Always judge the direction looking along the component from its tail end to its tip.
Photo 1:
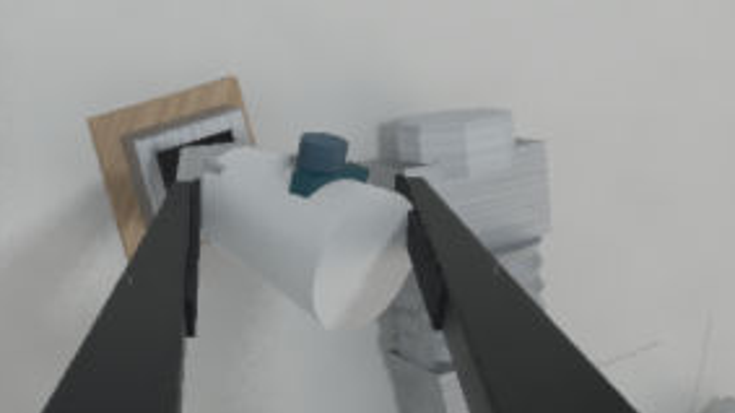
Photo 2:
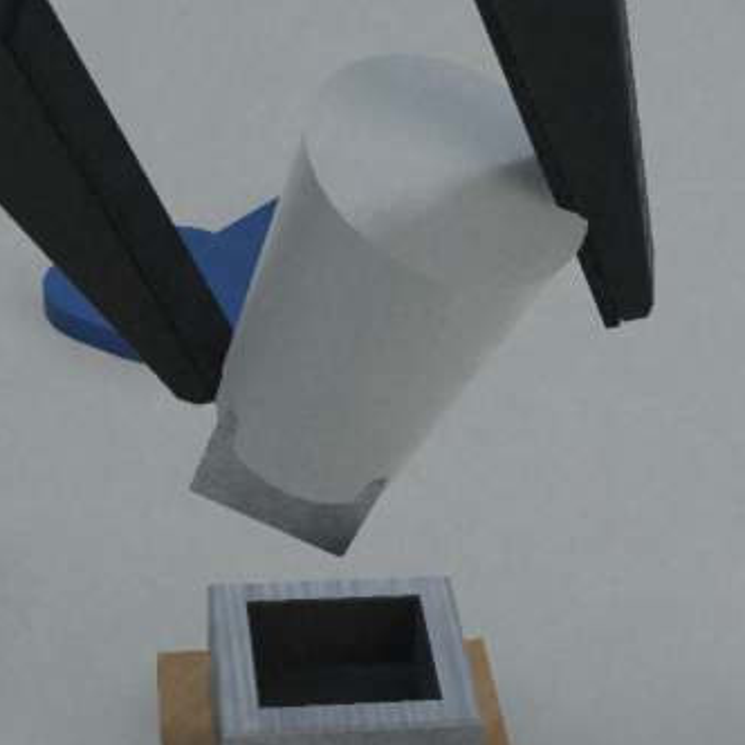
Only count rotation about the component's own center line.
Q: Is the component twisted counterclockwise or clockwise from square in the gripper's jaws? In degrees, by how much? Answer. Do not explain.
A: clockwise, 12.2 deg
